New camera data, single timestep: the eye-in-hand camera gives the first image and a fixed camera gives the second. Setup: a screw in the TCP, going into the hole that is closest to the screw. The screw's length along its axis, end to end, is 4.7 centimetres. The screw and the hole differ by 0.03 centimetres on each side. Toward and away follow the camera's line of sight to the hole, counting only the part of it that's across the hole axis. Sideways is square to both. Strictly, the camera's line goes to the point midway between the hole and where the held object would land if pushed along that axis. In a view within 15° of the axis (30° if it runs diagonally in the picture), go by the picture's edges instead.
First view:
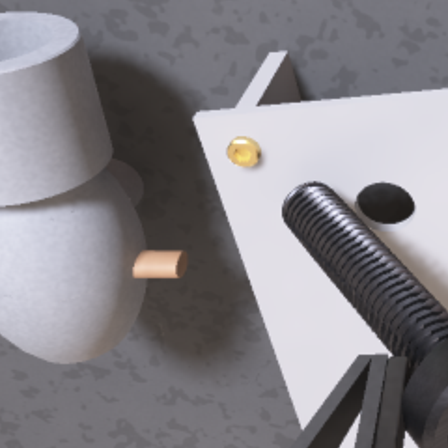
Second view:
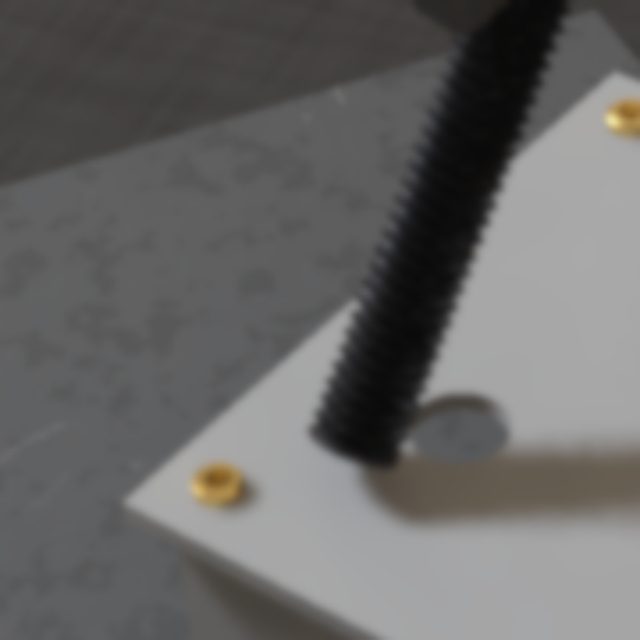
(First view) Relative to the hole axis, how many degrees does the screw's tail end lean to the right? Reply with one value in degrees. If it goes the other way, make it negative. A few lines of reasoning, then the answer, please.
Leading end at (308, 205)
30 mm back along its center line: (412, 323)
If it were straight, that would be at (249, 359)
The difference has a component of 145.7 px to the right
At about 9.13 px/mm, that's 145.7 / 9.13 = 16.0 mm
Its tail end leans asin(16.0 / 30) = 32° that way, so its leading end points to the left
=> +32
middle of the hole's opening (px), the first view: (385, 207)
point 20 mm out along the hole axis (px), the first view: (363, 298)
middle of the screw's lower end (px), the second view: (352, 450)
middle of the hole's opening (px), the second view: (460, 427)
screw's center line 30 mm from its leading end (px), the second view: (488, 87)
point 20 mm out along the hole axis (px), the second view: (452, 229)
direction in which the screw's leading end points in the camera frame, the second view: [-0.35, 0.84, 0.41]
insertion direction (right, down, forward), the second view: [0.04, 0.61, 0.79]
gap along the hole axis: 3.0 mm
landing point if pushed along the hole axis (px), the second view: (354, 477)
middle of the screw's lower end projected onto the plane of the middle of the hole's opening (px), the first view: (312, 193)
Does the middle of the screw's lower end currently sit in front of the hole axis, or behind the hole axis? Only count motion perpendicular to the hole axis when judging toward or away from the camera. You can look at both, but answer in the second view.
in front
